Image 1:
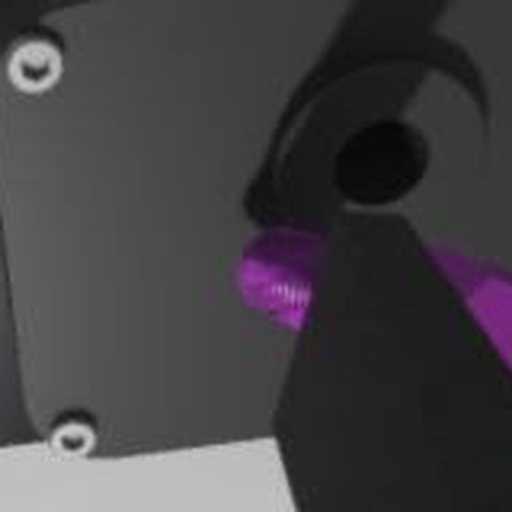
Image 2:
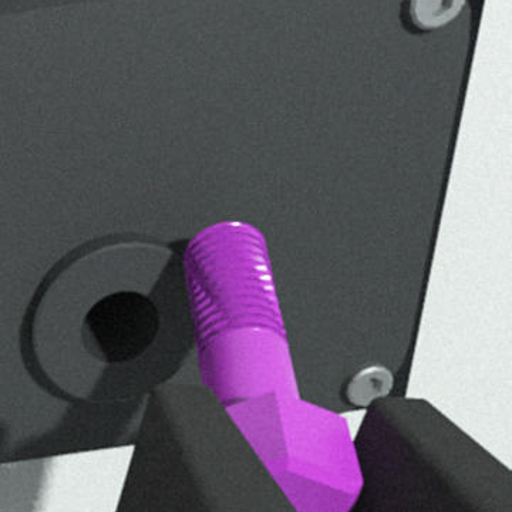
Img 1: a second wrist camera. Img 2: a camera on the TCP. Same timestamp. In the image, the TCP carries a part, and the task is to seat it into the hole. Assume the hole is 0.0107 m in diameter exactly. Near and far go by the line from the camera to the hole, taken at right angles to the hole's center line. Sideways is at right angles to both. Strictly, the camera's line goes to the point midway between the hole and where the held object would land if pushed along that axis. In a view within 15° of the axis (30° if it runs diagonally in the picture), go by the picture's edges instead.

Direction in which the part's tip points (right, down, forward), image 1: [-0.18, -0.26, 0.95]
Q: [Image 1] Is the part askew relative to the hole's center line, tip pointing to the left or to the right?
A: Left
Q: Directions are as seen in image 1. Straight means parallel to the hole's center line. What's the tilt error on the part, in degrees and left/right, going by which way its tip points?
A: 18° left
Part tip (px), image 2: (223, 251)
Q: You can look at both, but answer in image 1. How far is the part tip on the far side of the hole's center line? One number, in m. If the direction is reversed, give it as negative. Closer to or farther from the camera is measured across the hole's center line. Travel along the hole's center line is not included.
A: 0.0031
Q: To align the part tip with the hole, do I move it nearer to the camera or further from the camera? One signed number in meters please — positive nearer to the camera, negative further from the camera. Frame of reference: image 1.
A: 0.0031
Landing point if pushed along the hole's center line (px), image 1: (270, 256)
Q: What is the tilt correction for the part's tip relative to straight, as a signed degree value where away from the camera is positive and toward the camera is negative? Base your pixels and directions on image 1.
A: -11°
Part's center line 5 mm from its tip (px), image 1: (296, 276)
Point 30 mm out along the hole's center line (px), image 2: (193, 443)
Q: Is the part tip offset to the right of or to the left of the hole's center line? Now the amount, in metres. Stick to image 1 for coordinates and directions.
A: Left, 0.0155 m
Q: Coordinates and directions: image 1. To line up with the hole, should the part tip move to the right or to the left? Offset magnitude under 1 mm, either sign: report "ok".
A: Right
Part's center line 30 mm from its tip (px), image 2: (256, 429)
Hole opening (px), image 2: (120, 327)
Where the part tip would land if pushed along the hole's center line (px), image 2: (216, 243)
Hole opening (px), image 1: (381, 164)
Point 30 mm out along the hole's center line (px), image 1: (488, 308)
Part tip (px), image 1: (276, 267)
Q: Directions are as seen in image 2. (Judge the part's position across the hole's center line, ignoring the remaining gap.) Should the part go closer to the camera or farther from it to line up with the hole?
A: Farther
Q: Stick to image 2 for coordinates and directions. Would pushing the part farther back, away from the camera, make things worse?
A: No
